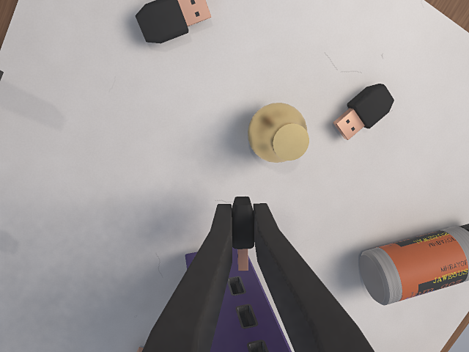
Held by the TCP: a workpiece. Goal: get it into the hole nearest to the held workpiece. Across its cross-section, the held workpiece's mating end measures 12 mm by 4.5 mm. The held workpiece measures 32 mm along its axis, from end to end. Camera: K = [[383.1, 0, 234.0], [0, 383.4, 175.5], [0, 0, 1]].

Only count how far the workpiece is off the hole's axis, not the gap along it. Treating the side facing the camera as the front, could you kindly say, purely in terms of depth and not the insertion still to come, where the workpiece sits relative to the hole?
Behind it
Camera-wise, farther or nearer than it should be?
Farther
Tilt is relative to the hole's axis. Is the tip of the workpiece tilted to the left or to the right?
The tip is tilted to the left.
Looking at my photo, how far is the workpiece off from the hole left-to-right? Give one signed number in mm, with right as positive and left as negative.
+4.0 mm
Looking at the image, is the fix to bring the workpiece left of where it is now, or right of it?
The fix is to bring it left.
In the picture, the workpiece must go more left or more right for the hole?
More left
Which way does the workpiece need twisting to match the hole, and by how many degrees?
Counterclockwise, 10°
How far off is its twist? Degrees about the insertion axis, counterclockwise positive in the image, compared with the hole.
-10
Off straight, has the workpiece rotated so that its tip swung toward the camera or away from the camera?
Toward the camera
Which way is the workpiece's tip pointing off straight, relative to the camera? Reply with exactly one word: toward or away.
toward
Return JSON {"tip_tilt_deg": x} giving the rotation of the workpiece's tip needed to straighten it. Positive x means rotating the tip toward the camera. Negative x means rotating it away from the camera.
{"tip_tilt_deg": -2}
